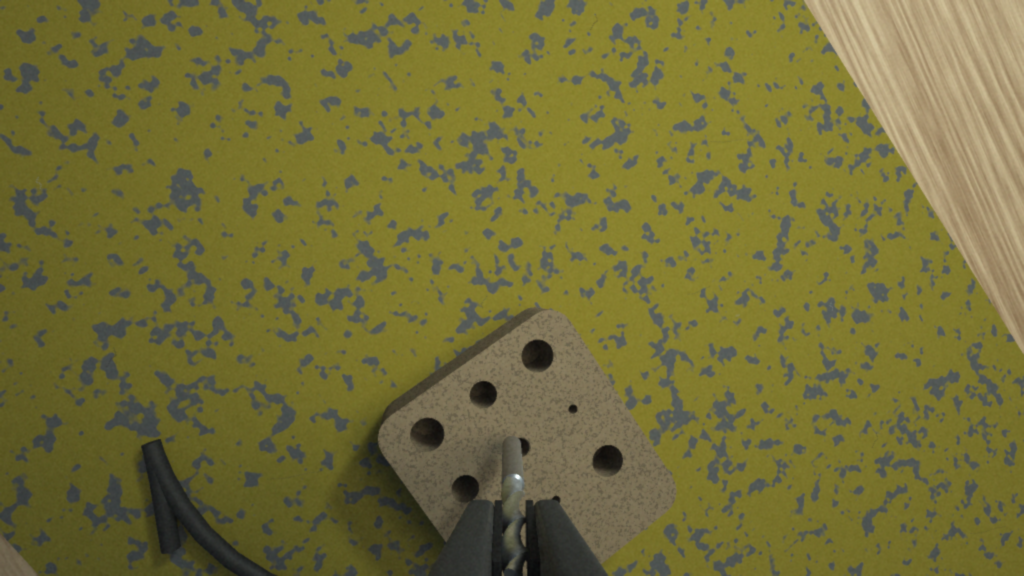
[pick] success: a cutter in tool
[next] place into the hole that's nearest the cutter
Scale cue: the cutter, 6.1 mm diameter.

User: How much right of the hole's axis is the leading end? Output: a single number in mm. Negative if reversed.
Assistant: -4.2
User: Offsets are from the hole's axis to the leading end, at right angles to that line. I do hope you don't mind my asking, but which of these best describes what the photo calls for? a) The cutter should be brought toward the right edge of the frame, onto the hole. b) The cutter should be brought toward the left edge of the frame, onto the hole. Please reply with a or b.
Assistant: a
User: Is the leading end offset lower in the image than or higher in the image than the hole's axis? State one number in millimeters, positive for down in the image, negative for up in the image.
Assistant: -3.5
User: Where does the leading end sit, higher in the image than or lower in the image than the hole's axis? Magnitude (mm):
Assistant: higher, 3.5 mm
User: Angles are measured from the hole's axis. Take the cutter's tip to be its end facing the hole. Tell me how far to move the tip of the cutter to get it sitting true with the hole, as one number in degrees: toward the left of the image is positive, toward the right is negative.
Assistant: 10°
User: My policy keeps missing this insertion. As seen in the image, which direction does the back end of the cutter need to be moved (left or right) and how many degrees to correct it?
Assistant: Right, 10 degrees
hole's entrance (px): (520, 448)
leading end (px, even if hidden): (511, 444)
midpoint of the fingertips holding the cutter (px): (513, 523)
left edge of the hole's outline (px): (510, 448)
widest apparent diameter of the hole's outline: 20 px
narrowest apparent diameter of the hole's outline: 19 px
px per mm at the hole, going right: 2.9
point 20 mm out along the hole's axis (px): (532, 467)
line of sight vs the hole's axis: 20°
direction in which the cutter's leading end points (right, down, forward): [0.00, 0.00, 1.00]
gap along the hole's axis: 6.9 mm
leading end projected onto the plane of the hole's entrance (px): (508, 438)
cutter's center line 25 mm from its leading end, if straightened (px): (527, 470)
